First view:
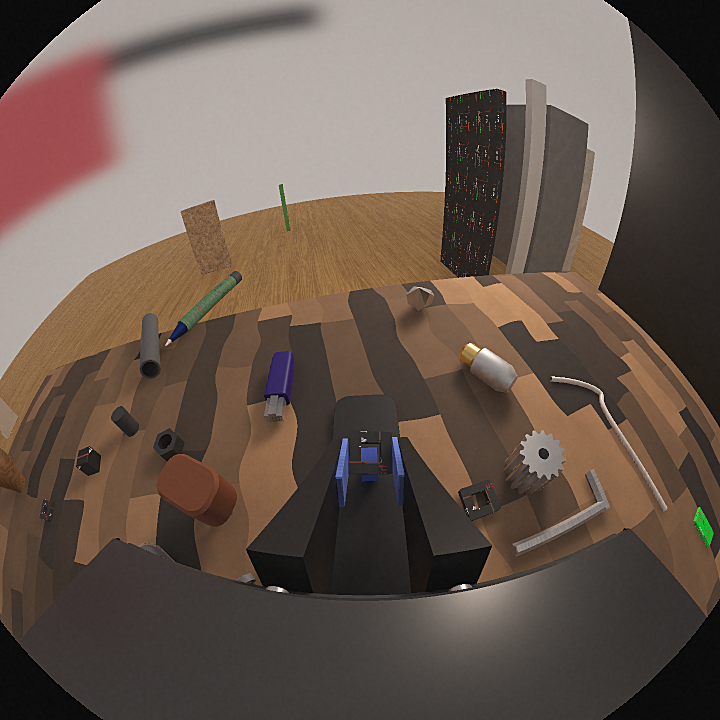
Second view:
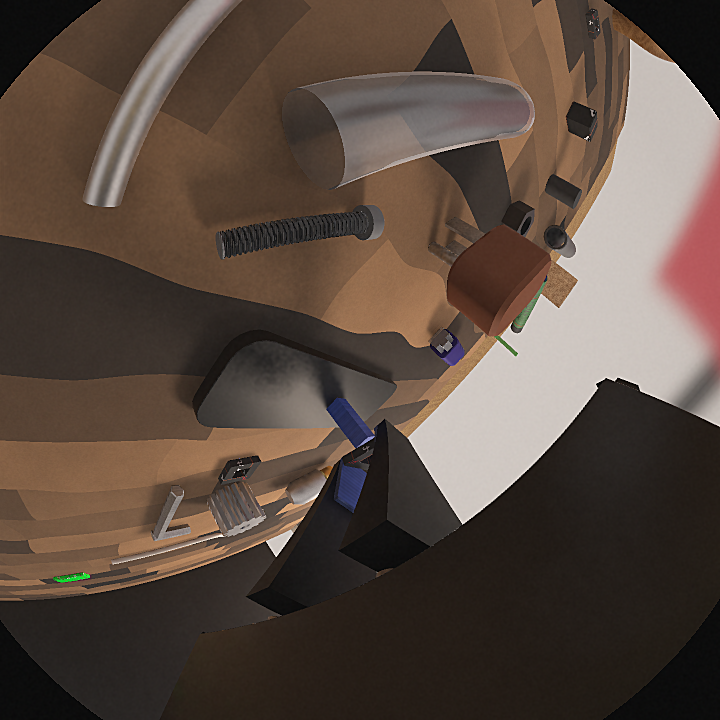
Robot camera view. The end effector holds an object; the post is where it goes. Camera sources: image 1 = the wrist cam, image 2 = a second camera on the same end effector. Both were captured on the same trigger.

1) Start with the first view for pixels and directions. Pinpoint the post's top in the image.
(368, 455)
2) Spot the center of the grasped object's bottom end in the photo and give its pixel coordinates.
(369, 453)
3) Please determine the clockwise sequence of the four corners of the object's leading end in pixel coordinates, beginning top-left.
(349, 432), (389, 433), (390, 474), (347, 473)
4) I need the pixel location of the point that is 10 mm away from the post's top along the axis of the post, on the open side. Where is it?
(367, 445)
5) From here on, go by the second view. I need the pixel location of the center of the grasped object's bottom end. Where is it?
(369, 451)
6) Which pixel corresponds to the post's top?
(365, 442)
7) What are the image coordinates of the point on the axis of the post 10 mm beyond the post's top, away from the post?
(379, 459)
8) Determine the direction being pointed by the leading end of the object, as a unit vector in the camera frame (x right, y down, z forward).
[-0.28, -0.69, 0.66]
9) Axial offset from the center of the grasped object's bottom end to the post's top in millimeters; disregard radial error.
5 mm
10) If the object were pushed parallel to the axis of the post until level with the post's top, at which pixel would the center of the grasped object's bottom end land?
(363, 443)
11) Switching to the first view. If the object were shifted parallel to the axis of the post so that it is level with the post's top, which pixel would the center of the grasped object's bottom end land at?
(369, 457)
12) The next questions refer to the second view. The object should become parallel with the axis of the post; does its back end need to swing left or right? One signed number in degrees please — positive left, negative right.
-17
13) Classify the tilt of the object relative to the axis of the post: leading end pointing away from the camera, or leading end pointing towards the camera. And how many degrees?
away, 13 degrees
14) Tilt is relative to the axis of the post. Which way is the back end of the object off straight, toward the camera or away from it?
Toward the camera, by 13°.
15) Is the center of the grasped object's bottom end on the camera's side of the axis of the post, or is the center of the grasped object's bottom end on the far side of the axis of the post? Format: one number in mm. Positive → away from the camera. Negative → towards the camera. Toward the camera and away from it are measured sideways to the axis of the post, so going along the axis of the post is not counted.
-1
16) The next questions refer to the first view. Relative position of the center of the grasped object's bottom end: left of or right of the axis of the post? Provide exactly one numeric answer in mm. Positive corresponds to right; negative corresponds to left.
0
